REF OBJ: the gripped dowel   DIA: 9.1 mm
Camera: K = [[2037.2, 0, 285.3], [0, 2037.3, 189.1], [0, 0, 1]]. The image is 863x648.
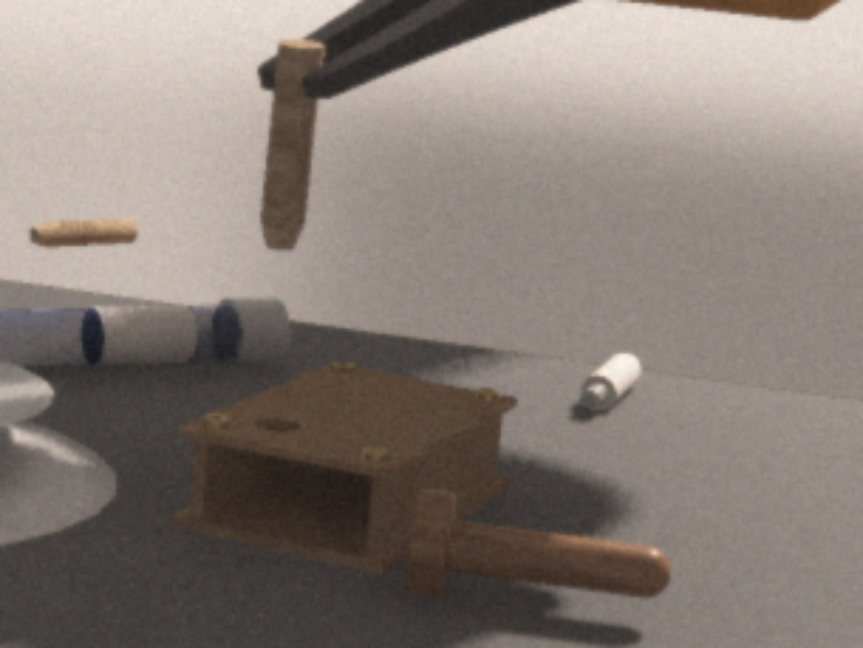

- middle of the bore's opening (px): (277, 425)
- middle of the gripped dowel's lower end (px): (279, 246)
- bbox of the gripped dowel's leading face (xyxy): [265, 242, 294, 251]
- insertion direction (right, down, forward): [-0.08, 0.99, 0.14]
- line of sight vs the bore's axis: 75°
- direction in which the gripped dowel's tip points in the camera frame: [-0.10, 0.96, 0.24]
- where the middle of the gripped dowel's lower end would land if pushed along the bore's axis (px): (264, 426)
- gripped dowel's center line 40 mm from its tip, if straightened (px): (296, 49)

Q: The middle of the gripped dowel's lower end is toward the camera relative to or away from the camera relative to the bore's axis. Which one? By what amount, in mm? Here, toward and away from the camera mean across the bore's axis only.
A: Unclear from this view: somewhere between 9 mm toward and 1 mm away. A closer look or another angle would help.

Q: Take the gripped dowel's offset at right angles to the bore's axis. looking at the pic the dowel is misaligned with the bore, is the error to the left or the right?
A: to the left

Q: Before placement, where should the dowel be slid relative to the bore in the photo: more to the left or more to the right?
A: It should be slid more to the right.

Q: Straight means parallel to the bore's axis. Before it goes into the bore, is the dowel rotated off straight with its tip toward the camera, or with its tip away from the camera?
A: It's rotated with its tip away from the camera.

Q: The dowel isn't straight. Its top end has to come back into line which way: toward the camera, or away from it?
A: away
